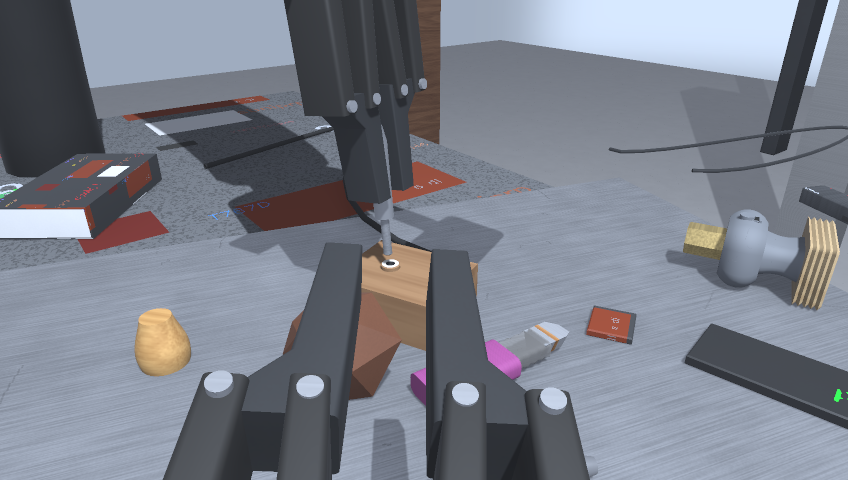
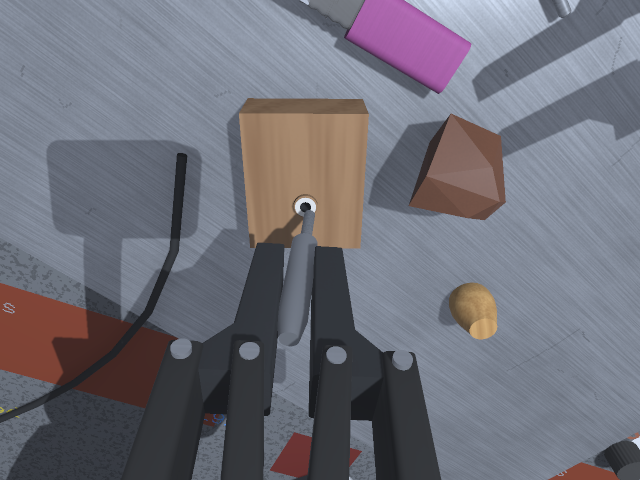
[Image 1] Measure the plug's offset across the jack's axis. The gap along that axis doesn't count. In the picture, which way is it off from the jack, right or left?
left
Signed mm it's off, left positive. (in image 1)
0.9 mm
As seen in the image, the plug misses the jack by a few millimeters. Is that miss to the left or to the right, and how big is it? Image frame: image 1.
To the left, 0.9 mm
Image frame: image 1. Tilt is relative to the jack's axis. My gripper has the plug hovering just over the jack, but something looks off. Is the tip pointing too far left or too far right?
Too far right.
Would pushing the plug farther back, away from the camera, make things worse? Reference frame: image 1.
No
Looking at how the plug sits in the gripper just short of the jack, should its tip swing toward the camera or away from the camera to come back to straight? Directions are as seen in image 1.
Its tip should swing 8° away from the camera.
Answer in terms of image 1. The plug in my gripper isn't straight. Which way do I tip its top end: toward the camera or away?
Toward the camera.
